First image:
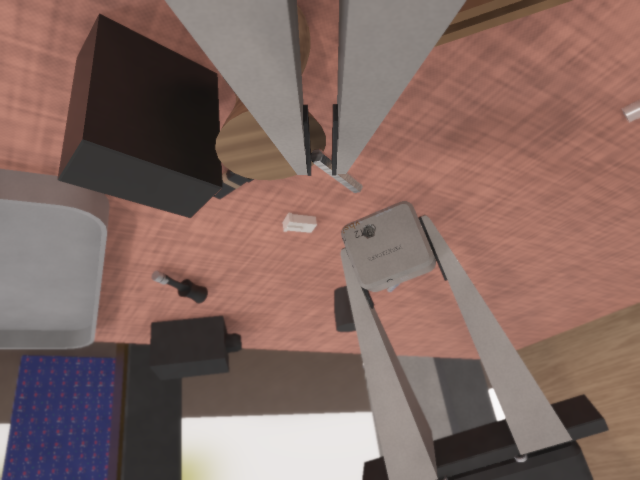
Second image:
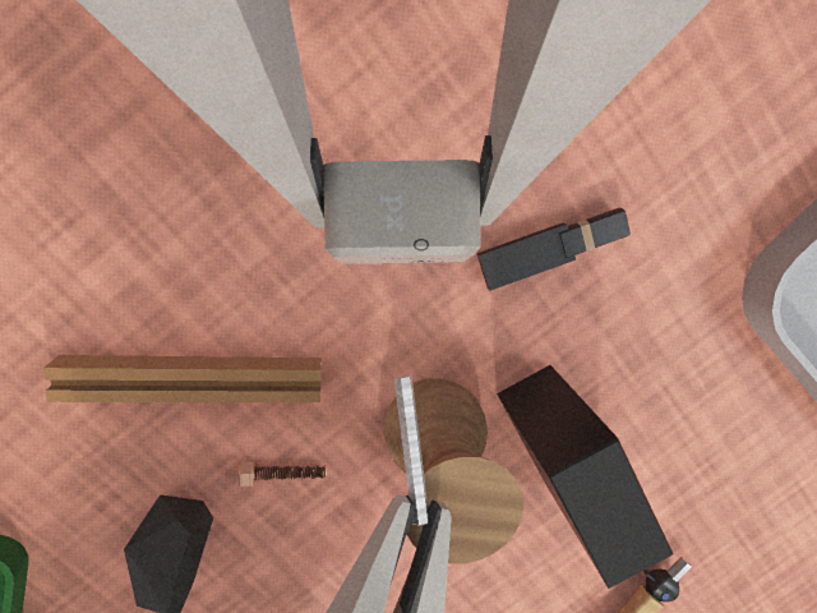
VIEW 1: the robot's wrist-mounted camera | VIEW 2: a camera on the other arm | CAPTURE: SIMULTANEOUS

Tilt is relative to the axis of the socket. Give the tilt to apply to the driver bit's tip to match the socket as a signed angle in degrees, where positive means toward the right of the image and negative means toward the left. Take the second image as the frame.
+6.1°
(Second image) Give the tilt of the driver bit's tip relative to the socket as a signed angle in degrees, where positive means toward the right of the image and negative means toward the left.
-6.1°
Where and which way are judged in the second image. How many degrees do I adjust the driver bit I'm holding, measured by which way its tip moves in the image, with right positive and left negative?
6.1°
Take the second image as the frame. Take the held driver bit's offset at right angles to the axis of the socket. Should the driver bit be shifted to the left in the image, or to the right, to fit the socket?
It should be shifted to the right.
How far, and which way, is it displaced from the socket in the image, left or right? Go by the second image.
5.0 mm left
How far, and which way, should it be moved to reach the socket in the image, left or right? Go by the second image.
5.0 mm right
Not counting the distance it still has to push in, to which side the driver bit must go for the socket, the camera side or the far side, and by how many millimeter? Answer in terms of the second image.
To the camera side, 9.3 mm.
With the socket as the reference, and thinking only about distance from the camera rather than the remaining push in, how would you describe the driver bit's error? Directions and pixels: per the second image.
Further from the camera than the target
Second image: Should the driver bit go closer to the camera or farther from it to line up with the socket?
Closer
